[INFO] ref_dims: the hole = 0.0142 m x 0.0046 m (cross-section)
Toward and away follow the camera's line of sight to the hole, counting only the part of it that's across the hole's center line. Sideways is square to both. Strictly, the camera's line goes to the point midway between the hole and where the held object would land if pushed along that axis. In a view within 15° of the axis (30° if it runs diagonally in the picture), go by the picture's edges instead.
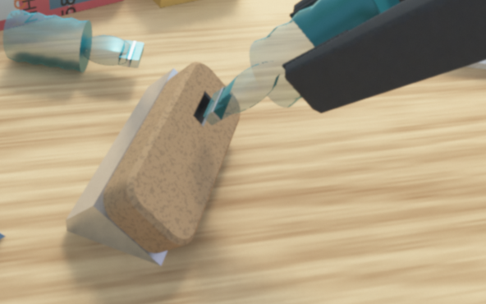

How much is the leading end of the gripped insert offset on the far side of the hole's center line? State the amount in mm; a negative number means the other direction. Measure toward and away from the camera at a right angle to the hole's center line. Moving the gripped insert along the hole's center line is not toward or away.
-8
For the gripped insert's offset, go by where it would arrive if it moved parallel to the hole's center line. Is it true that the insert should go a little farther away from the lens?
Yes
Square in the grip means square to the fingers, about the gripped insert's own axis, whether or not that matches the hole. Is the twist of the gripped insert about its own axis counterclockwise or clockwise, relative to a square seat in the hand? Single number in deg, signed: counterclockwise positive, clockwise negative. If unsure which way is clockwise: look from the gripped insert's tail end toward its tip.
-9
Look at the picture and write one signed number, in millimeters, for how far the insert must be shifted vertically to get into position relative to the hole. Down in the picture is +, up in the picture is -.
-2 mm
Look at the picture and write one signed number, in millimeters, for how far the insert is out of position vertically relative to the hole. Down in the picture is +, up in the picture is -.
+2 mm
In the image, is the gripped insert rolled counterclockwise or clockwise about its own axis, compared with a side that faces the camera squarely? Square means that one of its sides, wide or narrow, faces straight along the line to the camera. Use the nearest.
counterclockwise
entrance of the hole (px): (204, 108)
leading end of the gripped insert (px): (212, 109)
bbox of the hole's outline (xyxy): [194, 92, 213, 124]
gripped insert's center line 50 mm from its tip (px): (348, 29)
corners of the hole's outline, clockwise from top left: (205, 92), (213, 101), (202, 124), (194, 115)
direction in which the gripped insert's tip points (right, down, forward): [-0.61, 0.31, 0.73]
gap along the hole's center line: 8 mm
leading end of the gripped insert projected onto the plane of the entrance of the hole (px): (195, 119)
